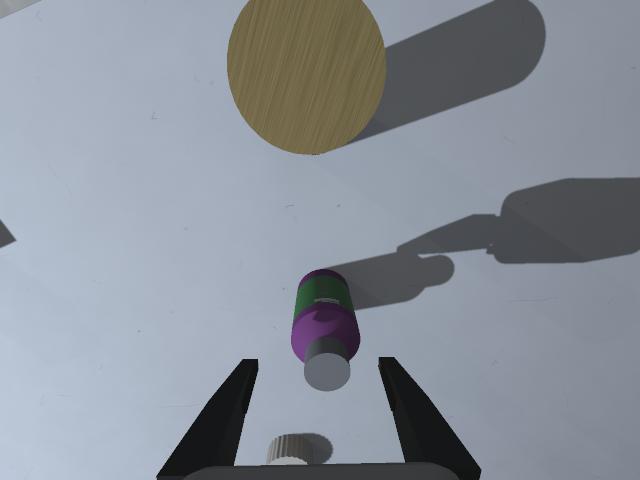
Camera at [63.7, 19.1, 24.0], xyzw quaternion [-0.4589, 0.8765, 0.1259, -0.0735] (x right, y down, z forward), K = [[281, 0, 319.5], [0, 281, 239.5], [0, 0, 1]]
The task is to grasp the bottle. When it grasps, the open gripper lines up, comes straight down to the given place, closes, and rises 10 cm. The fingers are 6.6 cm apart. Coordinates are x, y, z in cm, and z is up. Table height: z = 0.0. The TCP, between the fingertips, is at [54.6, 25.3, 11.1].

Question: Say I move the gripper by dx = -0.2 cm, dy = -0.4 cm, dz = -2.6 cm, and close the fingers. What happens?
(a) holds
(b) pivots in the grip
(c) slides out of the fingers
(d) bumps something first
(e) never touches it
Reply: c
